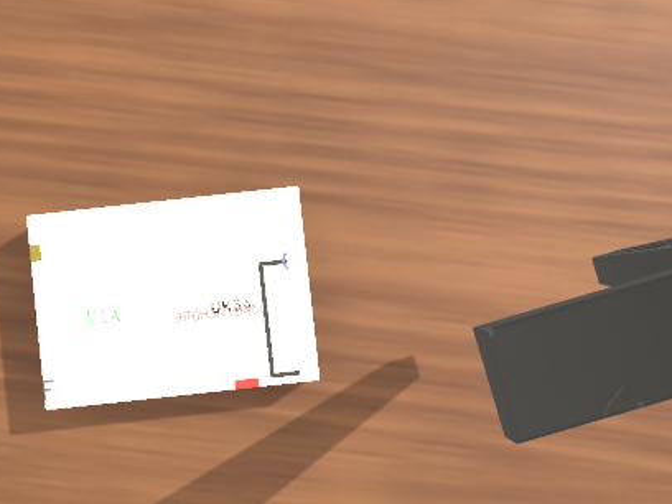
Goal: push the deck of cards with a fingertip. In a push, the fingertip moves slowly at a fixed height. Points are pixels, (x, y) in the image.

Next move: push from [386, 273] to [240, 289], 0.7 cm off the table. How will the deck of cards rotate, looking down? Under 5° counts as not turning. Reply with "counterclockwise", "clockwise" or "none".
none
